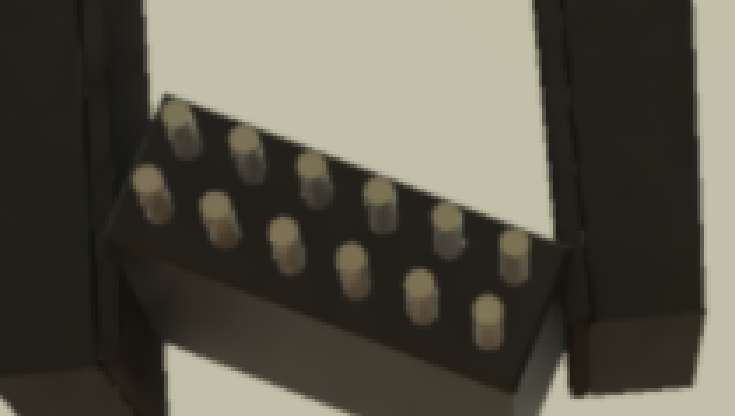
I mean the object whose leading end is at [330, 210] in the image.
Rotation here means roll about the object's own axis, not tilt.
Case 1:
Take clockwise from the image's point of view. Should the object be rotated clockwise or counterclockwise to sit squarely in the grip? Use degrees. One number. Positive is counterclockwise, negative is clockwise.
26
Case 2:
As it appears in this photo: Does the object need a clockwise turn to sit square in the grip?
No
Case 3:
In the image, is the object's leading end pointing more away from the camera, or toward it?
Toward
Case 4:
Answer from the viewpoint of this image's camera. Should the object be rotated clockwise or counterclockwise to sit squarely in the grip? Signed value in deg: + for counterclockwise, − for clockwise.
26
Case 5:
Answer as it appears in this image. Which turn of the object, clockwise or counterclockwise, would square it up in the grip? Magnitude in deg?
Counterclockwise, 26°
